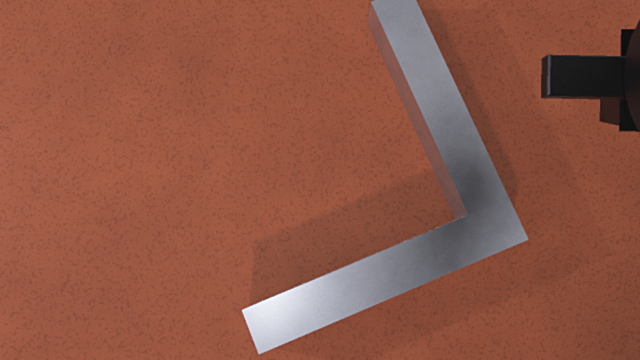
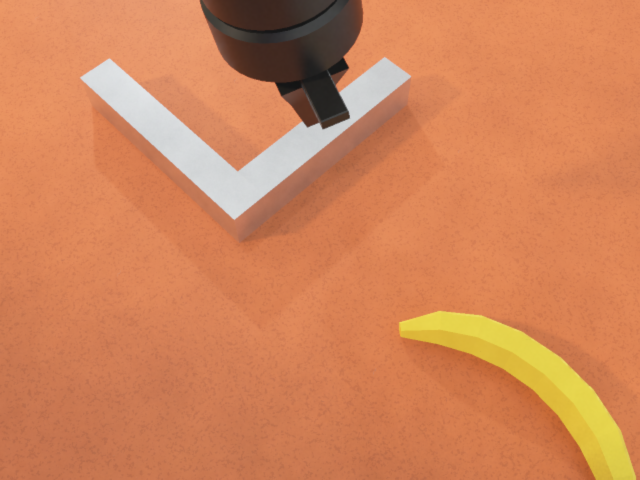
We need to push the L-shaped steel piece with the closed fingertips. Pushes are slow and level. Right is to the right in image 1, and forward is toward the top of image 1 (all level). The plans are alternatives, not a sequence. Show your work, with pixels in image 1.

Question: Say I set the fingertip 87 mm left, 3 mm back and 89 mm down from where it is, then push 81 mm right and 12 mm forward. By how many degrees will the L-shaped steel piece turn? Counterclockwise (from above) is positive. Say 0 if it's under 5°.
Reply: Center of mass: (406, 194)
Path: (379, 157) to (517, 137)
Looking along the push, its line passes 23 mm left of the center of mass.
Pushing on the left turns it clockwise.
Answer: -19

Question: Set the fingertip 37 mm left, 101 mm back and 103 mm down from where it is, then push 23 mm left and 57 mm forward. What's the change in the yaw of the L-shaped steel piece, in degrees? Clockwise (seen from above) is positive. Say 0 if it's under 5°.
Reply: Center of mass: (406, 194)
Path: (467, 326) to (424, 229)
Looking along the push, its line passes 3 mm right of the center of mass.
That leaves almost no lever to turn it.
Answer: 0

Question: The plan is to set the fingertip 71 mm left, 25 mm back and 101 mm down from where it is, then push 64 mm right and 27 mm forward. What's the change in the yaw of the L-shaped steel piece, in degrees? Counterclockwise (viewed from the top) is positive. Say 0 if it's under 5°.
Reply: Center of mass: (406, 194)
Path: (406, 196) to (511, 153)
Looking along the push, its line passes 1 mm right of the center of mass.
That leaves almost no lever to turn it.
Answer: 0

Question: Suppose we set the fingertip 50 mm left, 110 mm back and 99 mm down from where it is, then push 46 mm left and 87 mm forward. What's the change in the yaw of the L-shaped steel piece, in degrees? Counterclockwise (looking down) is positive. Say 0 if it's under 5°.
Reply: Center of mass: (406, 194)
Path: (445, 343) to (362, 192)
Looking along the push, its line passes 22 mm left of the center of mass.
Pushing on the left turns it clockwise.
Answer: -23

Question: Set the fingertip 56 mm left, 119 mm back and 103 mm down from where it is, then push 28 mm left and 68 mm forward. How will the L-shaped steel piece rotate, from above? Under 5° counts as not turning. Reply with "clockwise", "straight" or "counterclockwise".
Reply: Center of mass: (406, 194)
Path: (434, 358) to (383, 240)
Looking along the push, its line passes 22 mm left of the center of mass.
Pushing on the left turns it clockwise.
Answer: clockwise

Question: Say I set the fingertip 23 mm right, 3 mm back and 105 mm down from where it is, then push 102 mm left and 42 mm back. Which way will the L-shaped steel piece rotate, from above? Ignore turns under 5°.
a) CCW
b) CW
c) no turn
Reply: Center of mass: (406, 194)
Path: (558, 162) to (393, 231)
Looking along the push, its line passes 17 mm left of the center of mass.
Pushing on the left turns it clockwise.
Answer: b
